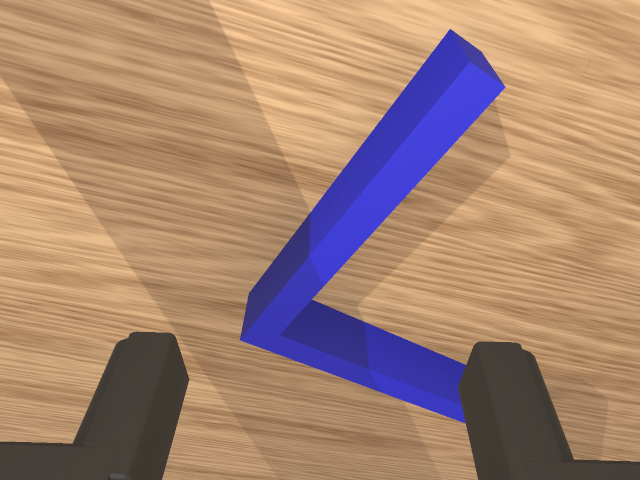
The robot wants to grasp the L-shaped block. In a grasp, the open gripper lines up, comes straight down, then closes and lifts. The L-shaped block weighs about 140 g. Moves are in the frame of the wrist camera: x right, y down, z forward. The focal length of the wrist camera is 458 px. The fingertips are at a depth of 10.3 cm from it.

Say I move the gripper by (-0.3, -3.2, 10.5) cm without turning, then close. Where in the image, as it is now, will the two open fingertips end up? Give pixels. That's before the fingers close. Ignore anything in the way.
(246, 227) and (385, 230)

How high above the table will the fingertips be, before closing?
1.6 cm

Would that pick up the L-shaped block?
Yes

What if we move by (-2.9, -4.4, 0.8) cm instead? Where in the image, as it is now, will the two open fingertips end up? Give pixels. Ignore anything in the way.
(71, 168) and (332, 174)

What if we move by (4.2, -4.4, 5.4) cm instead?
(353, 189) and (538, 193)
